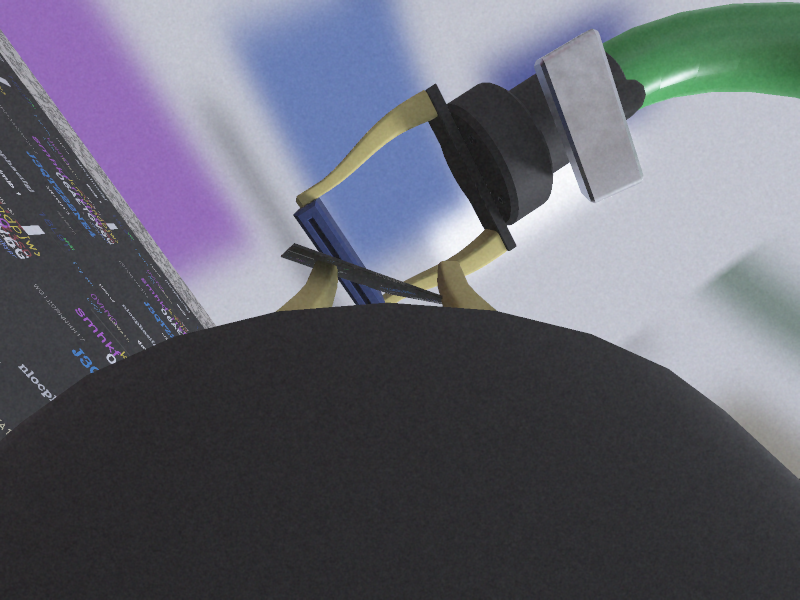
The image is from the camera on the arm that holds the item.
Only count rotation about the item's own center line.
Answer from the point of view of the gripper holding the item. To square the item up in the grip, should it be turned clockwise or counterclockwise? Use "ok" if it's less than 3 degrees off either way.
Counterclockwise
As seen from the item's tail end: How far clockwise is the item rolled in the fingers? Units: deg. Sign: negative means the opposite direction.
+19
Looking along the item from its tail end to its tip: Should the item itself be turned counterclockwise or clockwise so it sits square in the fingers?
Counterclockwise
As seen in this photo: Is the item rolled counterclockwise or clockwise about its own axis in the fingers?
Clockwise
